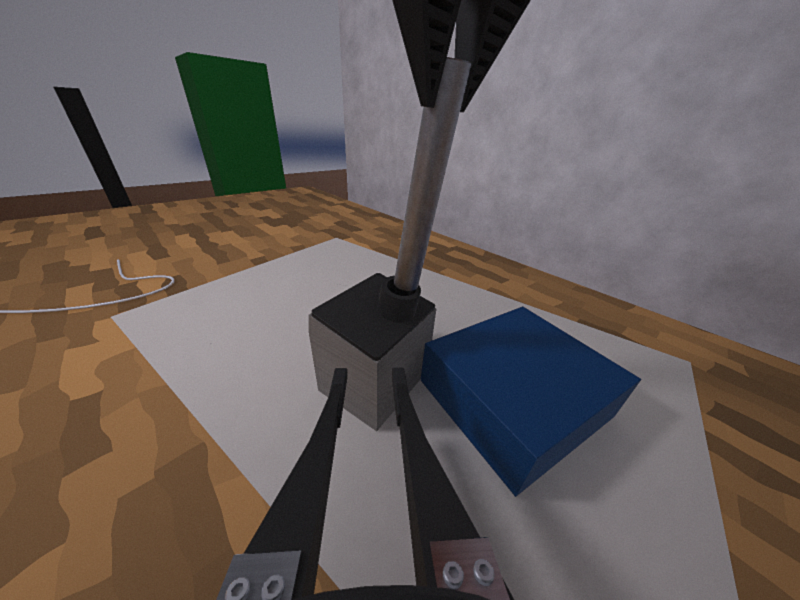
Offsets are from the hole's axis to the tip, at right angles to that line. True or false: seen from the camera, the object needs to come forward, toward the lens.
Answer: True
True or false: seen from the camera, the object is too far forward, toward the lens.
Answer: False
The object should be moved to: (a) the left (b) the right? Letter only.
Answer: a
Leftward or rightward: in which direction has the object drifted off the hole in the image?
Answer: Rightward
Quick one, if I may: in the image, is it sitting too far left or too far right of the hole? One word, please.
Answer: right
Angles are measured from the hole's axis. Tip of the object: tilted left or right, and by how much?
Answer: Right by 2°
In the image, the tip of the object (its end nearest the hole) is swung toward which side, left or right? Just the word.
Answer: right
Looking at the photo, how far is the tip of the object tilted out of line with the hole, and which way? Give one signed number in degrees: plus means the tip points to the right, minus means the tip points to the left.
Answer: 2°
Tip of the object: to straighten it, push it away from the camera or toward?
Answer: Toward
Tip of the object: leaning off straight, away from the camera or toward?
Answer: Away
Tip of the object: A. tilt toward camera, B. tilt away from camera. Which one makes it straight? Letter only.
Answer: A
